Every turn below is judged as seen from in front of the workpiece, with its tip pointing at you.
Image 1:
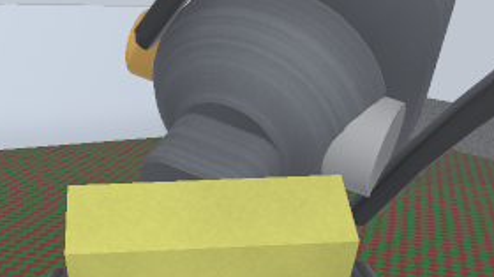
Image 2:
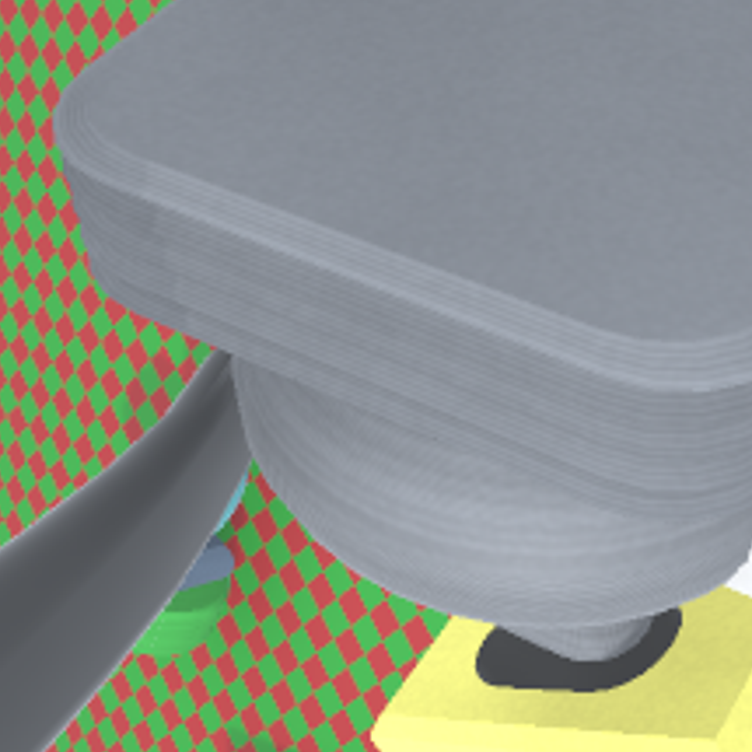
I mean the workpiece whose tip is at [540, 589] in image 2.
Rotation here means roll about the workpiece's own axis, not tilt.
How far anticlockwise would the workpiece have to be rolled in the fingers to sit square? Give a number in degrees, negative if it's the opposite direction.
-28

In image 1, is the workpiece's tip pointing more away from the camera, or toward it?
toward

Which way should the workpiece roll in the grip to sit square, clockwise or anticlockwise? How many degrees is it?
28° clockwise
